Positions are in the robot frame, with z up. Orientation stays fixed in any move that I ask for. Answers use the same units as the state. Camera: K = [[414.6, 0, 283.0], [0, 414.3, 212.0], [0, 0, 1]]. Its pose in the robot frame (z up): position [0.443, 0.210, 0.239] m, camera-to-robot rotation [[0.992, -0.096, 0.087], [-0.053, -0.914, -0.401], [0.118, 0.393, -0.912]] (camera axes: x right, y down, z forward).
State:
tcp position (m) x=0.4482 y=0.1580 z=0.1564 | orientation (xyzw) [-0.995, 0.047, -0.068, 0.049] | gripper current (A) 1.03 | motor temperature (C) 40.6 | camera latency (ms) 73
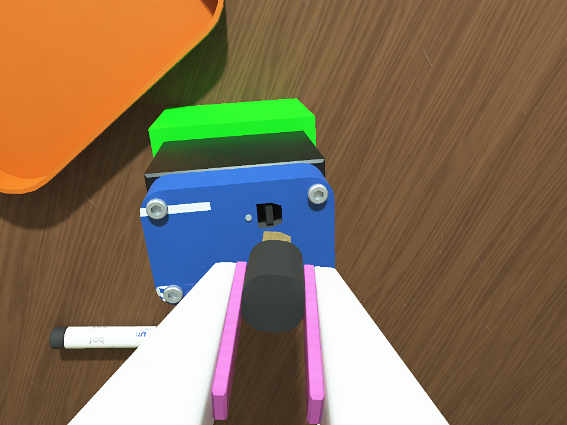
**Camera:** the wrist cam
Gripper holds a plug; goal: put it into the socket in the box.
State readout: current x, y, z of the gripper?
x=0.4482 y=0.1580 z=0.1564

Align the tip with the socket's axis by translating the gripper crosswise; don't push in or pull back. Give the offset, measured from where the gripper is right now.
x=-0.0002 y=-0.0002 z=0.0000

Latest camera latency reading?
73 ms
